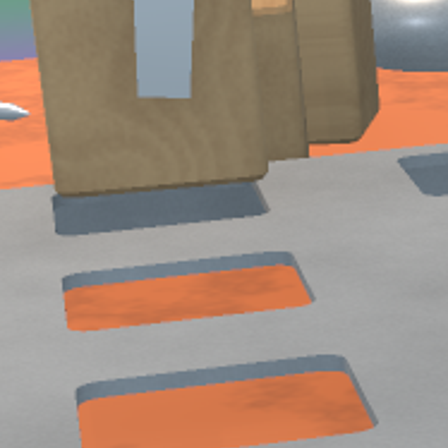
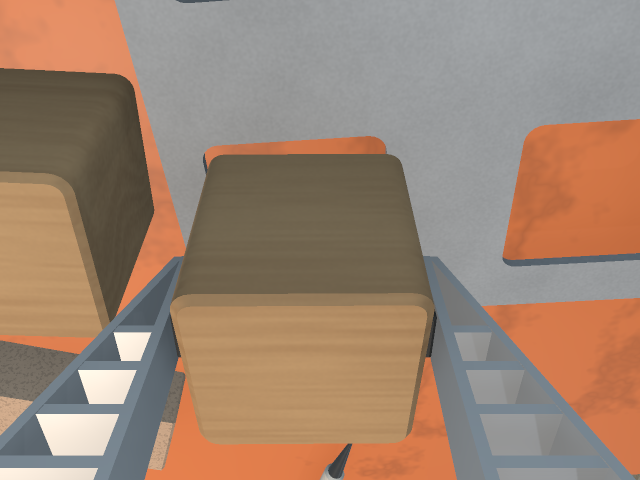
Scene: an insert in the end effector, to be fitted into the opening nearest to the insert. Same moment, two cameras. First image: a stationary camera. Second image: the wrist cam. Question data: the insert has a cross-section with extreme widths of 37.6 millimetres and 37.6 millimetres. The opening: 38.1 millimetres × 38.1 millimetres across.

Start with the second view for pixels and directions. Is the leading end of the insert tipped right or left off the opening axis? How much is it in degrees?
0.0 degrees
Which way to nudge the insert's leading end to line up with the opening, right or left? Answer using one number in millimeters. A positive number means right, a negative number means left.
-1.4
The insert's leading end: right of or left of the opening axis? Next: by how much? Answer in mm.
right, 1.4 mm
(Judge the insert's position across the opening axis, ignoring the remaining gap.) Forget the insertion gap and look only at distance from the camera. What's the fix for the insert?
Move it away from the camera.
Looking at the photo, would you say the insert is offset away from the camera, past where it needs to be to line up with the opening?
No
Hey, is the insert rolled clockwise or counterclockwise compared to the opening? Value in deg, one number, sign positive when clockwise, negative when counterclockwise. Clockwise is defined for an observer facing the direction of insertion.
3.8
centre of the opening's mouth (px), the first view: (158, 203)
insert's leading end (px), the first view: (163, 169)
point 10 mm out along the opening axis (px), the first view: (152, 150)
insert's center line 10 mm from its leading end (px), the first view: (156, 115)
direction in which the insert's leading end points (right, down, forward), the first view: [0.06, 0.94, 0.34]
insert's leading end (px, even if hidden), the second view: (306, 228)
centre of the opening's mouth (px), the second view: (300, 215)
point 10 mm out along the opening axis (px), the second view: (300, 244)
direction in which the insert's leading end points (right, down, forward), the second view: [-0.01, -0.64, 0.77]
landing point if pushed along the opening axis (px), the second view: (307, 210)
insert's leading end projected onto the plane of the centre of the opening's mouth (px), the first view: (167, 204)
